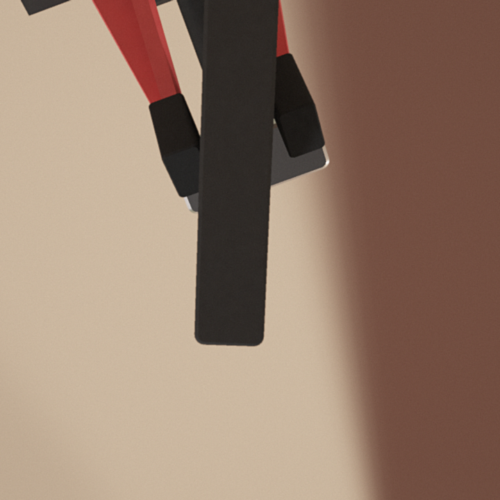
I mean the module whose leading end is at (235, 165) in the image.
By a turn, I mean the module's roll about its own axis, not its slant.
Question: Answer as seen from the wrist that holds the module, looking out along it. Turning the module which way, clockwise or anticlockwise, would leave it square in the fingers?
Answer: Clockwise
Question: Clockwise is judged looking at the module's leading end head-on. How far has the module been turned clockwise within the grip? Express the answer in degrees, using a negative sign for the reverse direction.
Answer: 22
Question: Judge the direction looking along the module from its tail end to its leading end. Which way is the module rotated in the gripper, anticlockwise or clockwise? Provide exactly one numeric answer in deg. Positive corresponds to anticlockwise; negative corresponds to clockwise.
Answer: 22
